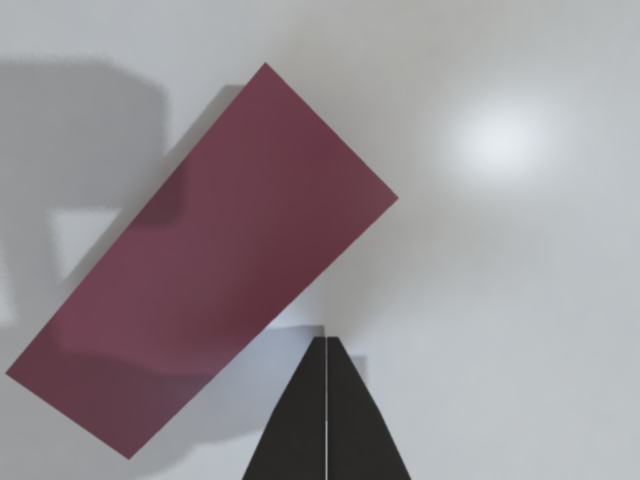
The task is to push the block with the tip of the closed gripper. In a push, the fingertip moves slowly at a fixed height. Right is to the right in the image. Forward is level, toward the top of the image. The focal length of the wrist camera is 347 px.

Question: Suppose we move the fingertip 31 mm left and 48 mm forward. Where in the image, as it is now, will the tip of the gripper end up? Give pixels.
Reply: [223, 213]

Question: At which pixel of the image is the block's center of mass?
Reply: [205, 272]

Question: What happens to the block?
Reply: It slides, and turns counterclockwise by about 35° (seen from above).
